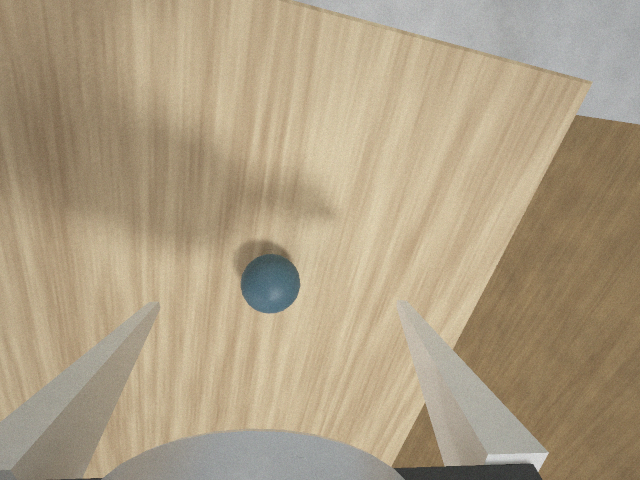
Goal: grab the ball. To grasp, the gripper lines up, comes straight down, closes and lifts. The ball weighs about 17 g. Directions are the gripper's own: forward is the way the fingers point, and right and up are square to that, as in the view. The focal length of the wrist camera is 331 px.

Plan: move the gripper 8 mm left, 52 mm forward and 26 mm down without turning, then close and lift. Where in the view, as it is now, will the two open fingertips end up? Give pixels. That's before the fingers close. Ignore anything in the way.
[186, 286] and [359, 285]

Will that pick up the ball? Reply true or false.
true

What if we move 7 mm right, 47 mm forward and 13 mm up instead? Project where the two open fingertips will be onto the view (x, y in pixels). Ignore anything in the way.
[199, 234] and [390, 235]

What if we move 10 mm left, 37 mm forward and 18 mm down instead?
[171, 289] and [360, 289]

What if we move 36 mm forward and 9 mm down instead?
[187, 277] and [379, 276]

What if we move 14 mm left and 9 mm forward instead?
[135, 293] and [363, 292]

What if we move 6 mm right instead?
[173, 304] and [410, 302]

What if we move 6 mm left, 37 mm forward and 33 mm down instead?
[183, 309] and [364, 308]

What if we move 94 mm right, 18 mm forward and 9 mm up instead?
[360, 267] and [566, 267]

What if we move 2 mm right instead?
[163, 304] and [400, 302]
